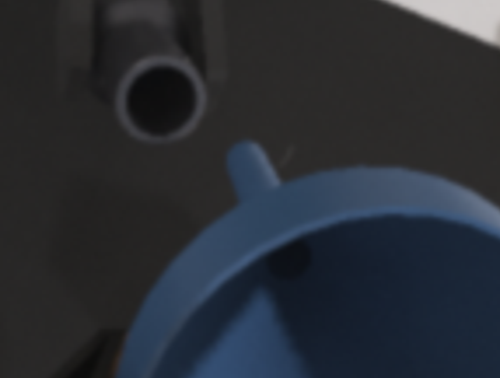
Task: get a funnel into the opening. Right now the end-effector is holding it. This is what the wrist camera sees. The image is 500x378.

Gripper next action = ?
Swing the funnel's rear end 3.5° right and 2.8° toward the top of the picture, pivoting on its tip. Move the funnel 14.0 mm left and 10.7 mm toward the top of the picture. Then guide it straight in.

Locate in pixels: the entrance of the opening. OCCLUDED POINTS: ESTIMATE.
[161, 100]

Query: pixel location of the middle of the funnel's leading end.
[245, 159]

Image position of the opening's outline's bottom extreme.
[161, 136]

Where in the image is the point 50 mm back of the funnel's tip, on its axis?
[313, 313]

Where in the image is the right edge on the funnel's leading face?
[263, 158]

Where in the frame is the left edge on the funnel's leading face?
[226, 161]

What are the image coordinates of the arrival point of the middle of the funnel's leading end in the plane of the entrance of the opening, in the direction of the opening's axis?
[241, 155]

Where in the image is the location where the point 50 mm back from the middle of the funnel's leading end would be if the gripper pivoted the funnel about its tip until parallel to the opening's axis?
[336, 292]
